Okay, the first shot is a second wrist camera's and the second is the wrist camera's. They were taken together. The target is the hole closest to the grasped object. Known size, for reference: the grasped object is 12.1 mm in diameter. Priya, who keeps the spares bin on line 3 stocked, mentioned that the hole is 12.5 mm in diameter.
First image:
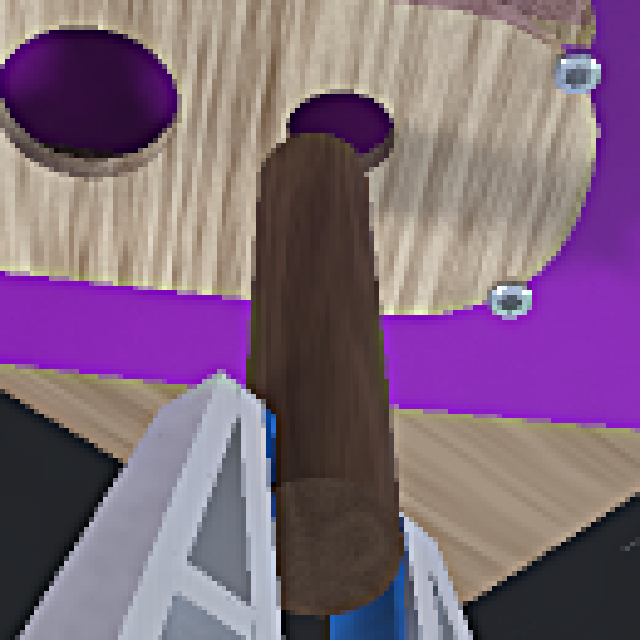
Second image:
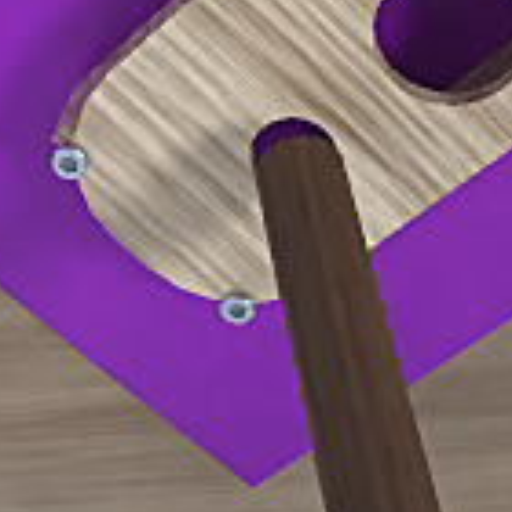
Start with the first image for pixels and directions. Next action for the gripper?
Tilt the grasped object's tail end 17.8° away from the camera, pivoting on its tip. Shift the grasped object 3.0 mm right and 0.5 mm towards the camera. Then push it straight in.
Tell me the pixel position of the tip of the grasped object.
x=313, y=184
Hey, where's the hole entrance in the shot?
x=340, y=135
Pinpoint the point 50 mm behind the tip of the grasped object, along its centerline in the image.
x=317, y=399
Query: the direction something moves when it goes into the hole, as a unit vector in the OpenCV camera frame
[-0.02, -0.63, 0.78]
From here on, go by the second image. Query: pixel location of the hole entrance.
x=293, y=156
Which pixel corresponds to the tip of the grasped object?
x=299, y=170
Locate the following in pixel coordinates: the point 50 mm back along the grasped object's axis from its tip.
x=374, y=476
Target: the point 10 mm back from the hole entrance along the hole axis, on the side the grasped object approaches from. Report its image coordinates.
x=287, y=194
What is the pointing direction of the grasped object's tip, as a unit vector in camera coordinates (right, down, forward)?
[-0.24, -0.76, 0.60]
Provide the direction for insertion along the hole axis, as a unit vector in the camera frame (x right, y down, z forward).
[-0.02, -0.63, 0.78]
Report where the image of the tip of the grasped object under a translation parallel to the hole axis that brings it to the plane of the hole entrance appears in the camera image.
x=304, y=140
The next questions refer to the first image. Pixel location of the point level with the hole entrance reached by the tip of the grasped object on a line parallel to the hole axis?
x=313, y=139
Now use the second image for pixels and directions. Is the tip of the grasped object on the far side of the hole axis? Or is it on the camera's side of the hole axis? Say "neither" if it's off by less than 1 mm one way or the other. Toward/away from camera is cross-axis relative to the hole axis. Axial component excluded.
Camera's side
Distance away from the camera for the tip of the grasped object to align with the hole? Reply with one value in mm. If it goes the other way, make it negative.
+2.8
